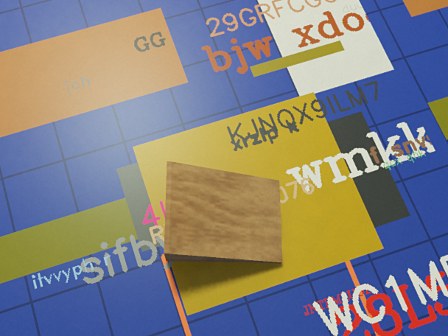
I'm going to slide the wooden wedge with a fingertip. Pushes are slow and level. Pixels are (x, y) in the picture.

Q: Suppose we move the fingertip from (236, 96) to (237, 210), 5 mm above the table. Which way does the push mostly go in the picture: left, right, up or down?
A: down

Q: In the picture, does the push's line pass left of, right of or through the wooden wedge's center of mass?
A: Right of it

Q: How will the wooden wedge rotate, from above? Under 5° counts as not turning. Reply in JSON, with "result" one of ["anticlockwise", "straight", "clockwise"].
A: {"result": "clockwise"}
